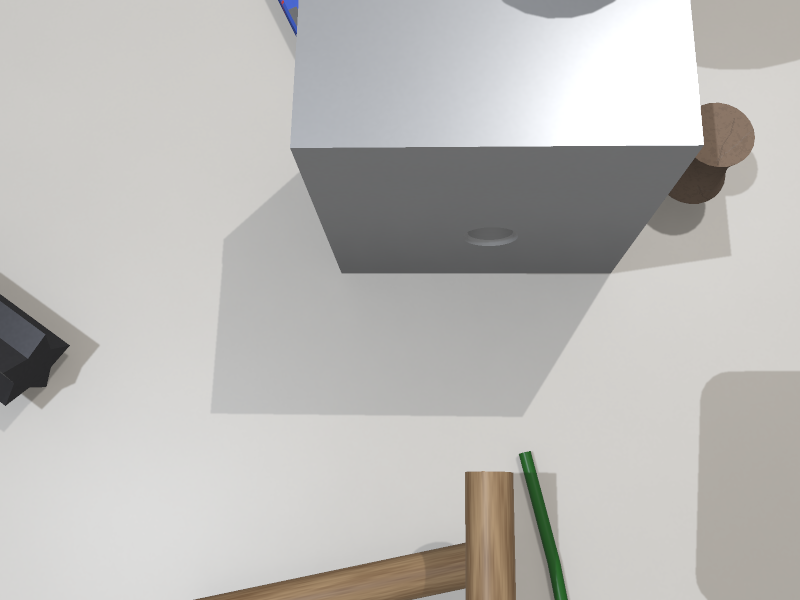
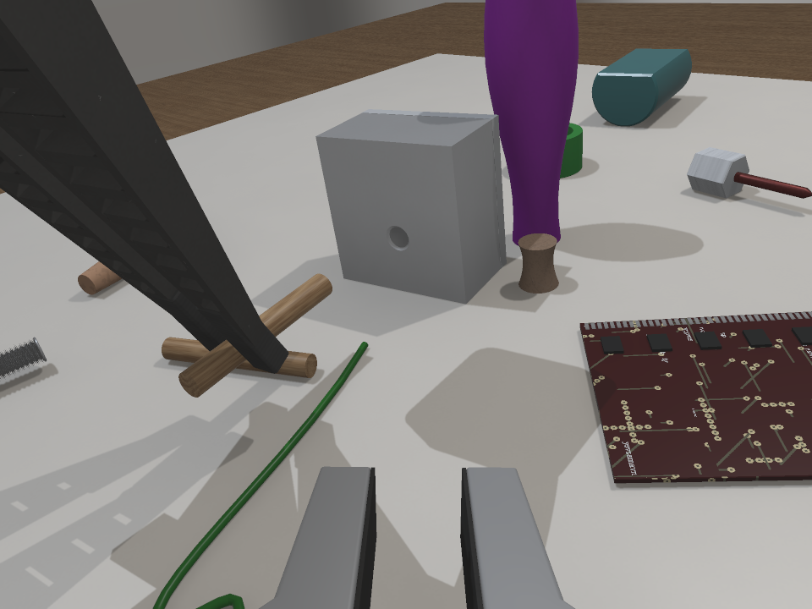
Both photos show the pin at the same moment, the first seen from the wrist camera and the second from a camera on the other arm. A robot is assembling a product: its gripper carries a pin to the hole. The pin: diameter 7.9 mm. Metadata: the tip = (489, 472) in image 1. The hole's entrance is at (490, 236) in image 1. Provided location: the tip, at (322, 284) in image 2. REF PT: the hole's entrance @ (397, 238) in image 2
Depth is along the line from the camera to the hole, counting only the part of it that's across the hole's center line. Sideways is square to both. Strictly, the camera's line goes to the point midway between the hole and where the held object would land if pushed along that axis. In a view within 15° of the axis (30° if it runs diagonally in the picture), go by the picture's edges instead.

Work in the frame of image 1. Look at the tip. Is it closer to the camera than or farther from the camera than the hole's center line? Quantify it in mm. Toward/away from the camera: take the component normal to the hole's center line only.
closer, 3.1 mm

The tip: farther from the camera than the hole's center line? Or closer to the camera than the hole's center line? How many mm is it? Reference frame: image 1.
closer, 3.1 mm

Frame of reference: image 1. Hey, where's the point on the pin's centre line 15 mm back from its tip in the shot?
(490, 568)

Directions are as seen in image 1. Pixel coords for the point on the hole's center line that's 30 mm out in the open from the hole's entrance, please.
(492, 401)

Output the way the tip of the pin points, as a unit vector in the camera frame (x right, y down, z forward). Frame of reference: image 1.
[0.02, -0.97, 0.26]

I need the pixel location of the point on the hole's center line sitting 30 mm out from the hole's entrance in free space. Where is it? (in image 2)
(349, 275)

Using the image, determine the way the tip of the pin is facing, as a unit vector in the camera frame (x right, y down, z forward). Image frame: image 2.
[0.54, -0.49, 0.69]

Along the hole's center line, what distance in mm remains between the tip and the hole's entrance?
42.2 mm

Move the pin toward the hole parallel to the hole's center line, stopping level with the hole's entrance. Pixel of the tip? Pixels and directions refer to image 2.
(394, 230)

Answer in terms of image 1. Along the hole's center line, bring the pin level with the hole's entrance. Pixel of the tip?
(485, 231)

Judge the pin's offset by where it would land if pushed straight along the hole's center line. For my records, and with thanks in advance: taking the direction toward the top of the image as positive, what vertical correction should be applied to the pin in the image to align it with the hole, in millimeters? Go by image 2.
-3.0 mm
